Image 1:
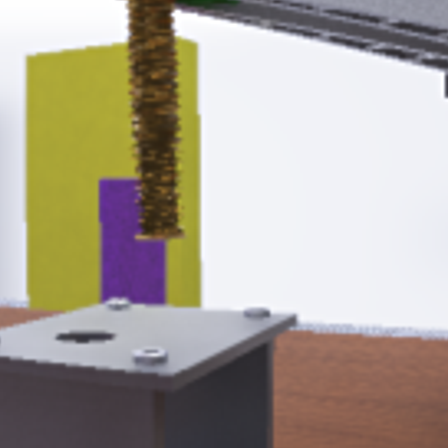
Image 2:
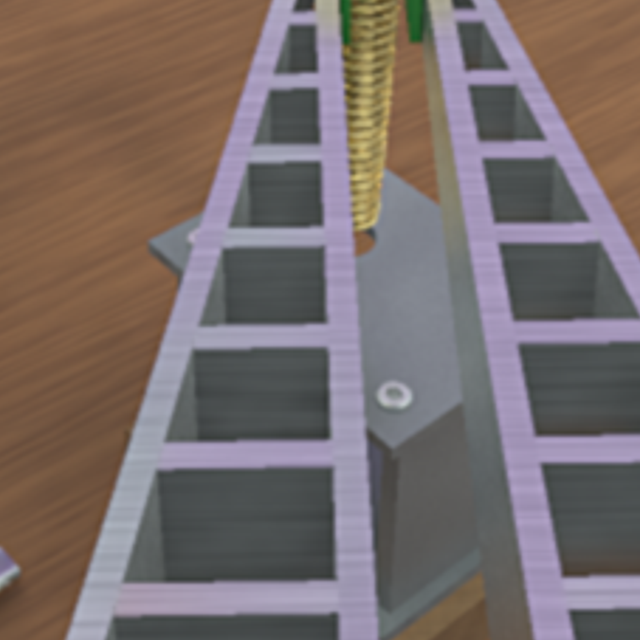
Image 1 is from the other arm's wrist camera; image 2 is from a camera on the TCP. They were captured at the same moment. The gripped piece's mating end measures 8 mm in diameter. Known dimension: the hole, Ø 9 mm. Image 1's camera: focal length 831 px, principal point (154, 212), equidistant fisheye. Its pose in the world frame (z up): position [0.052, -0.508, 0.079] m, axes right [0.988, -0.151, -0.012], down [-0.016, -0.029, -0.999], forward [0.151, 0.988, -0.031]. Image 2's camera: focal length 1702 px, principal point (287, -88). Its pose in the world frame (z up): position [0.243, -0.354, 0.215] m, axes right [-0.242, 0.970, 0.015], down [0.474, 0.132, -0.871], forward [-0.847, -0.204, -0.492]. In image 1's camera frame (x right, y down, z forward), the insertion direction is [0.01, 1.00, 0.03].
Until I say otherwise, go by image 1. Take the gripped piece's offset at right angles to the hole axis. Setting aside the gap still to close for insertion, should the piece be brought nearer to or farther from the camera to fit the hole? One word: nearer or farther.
nearer
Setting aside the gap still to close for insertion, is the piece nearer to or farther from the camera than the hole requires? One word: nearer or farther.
farther
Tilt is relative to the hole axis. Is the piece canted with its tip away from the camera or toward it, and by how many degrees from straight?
Tip toward the camera, 2°
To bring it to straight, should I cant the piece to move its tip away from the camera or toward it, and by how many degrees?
Tip away from the camera, 2°
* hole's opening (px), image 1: (85, 336)
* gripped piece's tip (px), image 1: (160, 239)
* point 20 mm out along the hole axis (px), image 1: (82, 199)
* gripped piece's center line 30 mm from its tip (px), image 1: (151, 40)
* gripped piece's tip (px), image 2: (349, 214)
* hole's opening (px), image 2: (345, 236)
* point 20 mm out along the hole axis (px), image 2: (349, 121)
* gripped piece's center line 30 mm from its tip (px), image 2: (366, 20)
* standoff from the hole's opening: 13.9 mm
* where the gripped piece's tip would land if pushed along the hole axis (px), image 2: (345, 294)
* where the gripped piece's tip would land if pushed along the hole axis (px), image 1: (161, 331)
